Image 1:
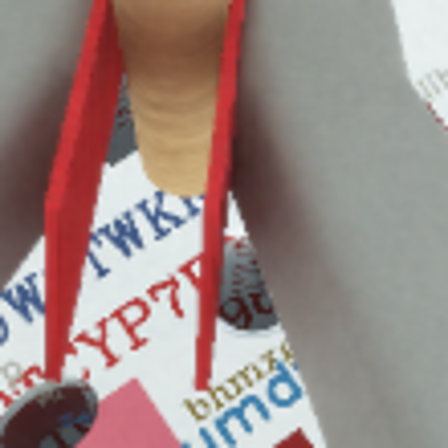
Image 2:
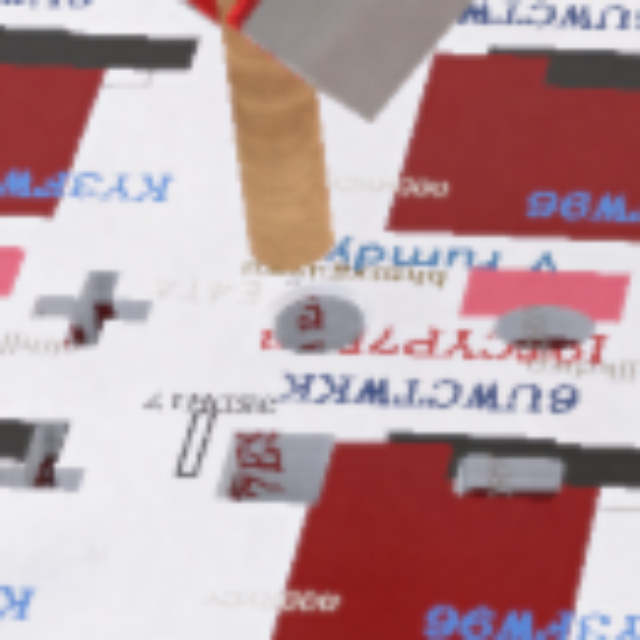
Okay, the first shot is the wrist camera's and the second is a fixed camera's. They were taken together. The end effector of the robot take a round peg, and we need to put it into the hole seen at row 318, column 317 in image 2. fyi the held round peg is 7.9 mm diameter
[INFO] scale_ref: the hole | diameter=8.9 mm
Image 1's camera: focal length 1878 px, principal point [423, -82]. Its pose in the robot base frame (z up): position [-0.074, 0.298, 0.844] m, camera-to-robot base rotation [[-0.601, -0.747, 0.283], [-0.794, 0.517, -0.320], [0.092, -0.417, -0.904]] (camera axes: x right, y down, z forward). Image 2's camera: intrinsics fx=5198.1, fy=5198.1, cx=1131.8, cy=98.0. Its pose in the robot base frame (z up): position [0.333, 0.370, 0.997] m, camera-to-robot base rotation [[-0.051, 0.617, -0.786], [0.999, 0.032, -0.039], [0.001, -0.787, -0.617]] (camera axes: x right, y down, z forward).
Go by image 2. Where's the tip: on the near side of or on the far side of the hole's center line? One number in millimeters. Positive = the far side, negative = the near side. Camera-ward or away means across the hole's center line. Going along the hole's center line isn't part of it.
-8.9

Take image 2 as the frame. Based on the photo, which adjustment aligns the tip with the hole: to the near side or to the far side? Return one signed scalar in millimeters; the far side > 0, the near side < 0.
8.9

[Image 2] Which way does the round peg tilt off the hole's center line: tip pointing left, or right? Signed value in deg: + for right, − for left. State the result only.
0
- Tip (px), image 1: [186, 151]
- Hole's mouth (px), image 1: [253, 280]
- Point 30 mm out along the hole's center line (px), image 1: [257, 186]
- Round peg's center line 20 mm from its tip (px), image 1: [179, 71]
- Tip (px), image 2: [291, 242]
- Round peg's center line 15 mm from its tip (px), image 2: [276, 115]
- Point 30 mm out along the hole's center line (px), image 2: [286, 70]
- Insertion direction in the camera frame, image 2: [0.00, 0.79, 0.62]
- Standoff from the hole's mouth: 16.9 mm
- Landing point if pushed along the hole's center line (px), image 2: [309, 380]
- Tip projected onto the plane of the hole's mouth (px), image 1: [190, 207]
